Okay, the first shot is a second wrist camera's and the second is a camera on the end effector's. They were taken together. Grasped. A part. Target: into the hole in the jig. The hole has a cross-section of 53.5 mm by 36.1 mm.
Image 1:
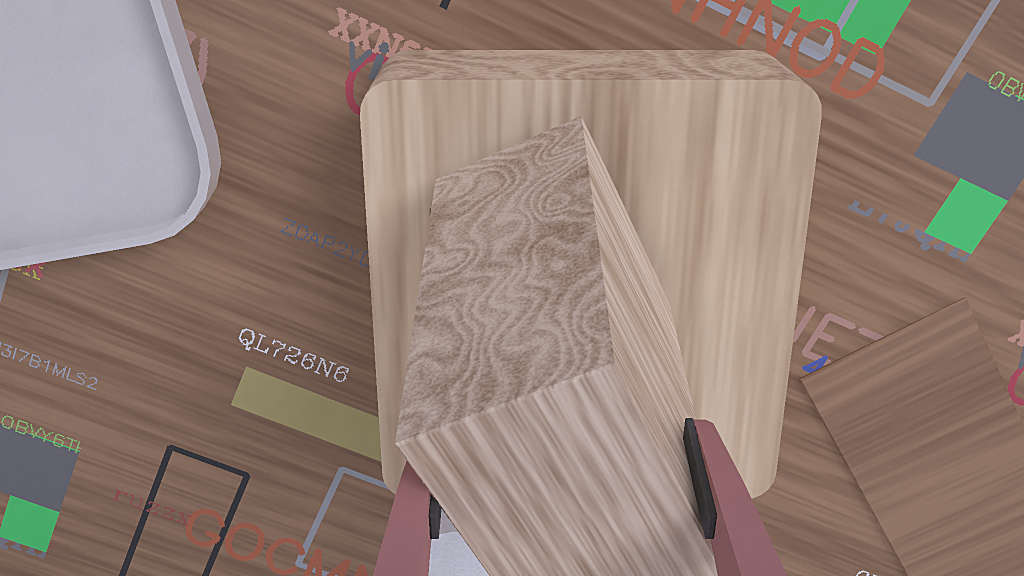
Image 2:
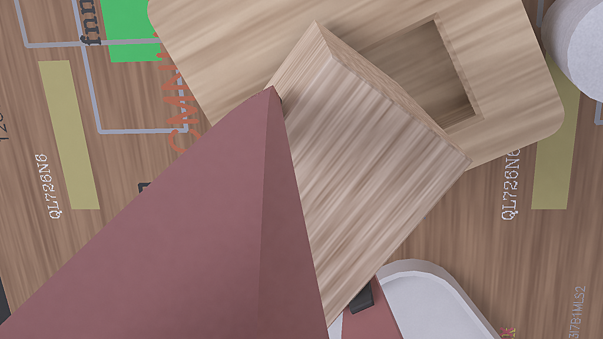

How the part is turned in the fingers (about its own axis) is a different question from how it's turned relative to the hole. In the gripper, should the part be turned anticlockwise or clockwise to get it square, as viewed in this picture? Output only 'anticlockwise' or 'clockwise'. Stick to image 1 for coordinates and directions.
clockwise
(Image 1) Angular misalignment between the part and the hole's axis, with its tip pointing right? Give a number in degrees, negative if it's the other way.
1
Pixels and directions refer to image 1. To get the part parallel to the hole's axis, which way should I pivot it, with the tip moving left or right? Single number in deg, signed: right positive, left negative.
-1
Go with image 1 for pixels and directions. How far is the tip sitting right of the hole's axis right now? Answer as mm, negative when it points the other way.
11
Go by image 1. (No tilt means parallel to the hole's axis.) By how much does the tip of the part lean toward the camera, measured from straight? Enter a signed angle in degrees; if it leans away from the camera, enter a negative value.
9°
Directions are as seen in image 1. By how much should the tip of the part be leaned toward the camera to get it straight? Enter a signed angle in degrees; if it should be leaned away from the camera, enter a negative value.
-9°
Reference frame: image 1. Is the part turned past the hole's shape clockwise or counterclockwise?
counterclockwise
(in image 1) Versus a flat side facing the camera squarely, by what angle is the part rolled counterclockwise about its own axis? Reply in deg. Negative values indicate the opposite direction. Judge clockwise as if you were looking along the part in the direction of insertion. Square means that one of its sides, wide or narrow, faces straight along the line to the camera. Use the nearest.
21
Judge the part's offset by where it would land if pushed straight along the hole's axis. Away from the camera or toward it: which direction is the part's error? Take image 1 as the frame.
Toward the camera.
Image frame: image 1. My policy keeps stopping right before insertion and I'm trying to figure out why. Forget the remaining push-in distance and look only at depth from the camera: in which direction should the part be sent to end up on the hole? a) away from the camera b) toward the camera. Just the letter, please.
a
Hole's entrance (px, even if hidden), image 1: (515, 319)
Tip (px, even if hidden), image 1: (556, 241)
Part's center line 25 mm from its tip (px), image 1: (560, 302)
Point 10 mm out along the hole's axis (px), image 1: (515, 337)
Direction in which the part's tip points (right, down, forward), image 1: [0.01, -0.54, 0.84]
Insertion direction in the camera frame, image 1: [0.00, -0.40, 0.91]
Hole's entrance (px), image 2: (382, 104)
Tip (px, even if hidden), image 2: (309, 114)
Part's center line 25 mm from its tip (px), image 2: (311, 133)
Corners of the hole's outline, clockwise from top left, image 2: (289, 91), (434, 20), (477, 116), (336, 178)
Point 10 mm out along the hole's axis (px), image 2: (382, 112)
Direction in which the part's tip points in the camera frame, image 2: [-0.02, -0.32, 0.95]
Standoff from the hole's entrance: 7 mm
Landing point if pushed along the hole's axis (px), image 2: (311, 108)
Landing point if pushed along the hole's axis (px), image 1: (555, 231)
